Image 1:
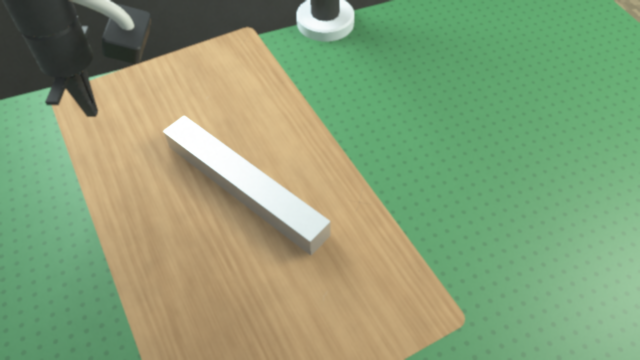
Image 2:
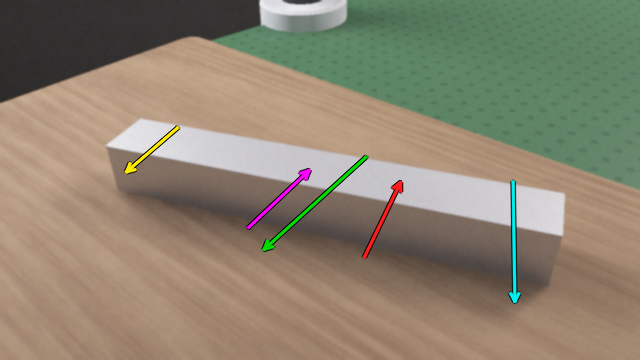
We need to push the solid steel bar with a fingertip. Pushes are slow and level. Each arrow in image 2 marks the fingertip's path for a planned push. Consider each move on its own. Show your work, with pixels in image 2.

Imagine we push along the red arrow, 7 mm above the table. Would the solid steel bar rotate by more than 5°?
Center of mass: (318, 191)
Path: (364, 257) to (400, 182)
Looking along the push, its line passes 38 mm right of the center of mass.
Pushing on the right turns it counterclockwise.
Answer: Yes

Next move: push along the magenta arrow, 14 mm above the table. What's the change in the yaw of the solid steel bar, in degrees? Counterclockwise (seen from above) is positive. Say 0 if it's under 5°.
Center of mass: (318, 191)
Path: (248, 227) to (308, 170)
Looking along the push, its line passes 17 mm left of the center of mass.
Pushing on the left turns it clockwise.
Answer: -20

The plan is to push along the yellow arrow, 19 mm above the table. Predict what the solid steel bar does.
Center of mass: (318, 191)
Path: (177, 127) to (126, 171)
Looking along the push, its line passes 111 mm right of the center of mass.
Pushing on the right turns it counterclockwise.
Answer: It slides, and turns counterclockwise by about 15° (seen from above).
